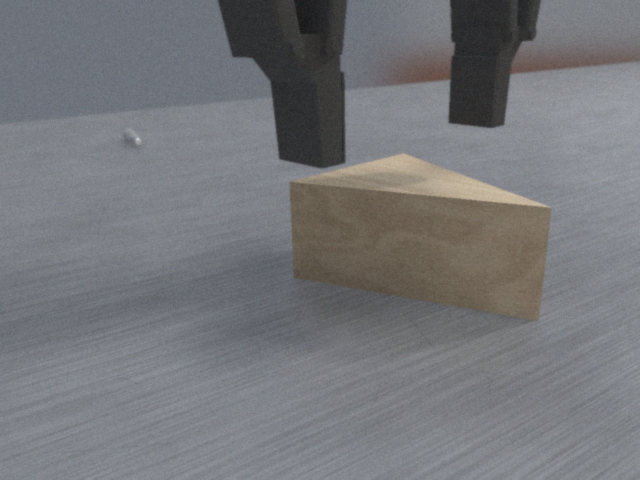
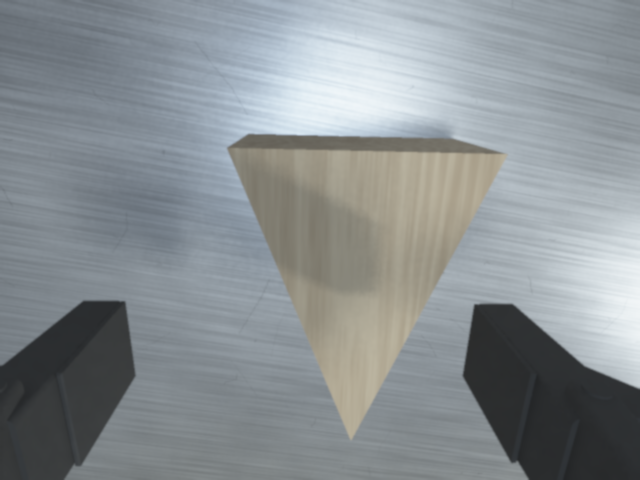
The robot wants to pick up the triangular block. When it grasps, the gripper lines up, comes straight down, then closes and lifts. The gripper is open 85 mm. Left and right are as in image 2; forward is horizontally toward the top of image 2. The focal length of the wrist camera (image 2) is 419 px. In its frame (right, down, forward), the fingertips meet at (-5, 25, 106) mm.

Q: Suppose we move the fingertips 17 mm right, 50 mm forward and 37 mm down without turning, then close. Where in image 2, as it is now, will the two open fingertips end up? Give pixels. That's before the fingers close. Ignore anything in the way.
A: (215, 123) and (498, 130)

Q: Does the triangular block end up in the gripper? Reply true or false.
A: true

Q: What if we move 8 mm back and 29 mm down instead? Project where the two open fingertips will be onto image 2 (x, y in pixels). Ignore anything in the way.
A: (170, 312) and (432, 314)

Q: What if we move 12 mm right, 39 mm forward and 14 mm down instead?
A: (179, 173) and (512, 180)
